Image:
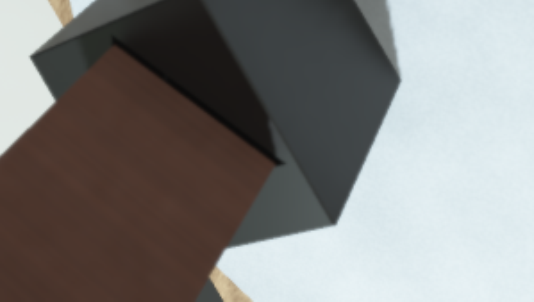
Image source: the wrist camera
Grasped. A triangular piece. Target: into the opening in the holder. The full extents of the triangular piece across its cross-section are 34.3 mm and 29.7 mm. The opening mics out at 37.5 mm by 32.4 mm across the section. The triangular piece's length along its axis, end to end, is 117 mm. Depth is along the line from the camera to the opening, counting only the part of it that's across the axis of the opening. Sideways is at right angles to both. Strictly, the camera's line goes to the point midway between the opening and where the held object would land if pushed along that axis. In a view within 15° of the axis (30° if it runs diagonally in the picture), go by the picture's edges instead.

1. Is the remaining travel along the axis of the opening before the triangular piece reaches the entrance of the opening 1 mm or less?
Yes
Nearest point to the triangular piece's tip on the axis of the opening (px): (170, 136)
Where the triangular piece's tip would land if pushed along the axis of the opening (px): (172, 135)
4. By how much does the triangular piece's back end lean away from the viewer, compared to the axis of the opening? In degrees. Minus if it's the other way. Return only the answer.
0
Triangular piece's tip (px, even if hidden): (172, 135)
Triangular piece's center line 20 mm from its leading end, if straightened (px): (122, 198)
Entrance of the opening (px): (170, 136)
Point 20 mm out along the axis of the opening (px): (121, 199)
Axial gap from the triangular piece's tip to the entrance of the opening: 0.2 mm
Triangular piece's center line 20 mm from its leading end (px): (122, 198)
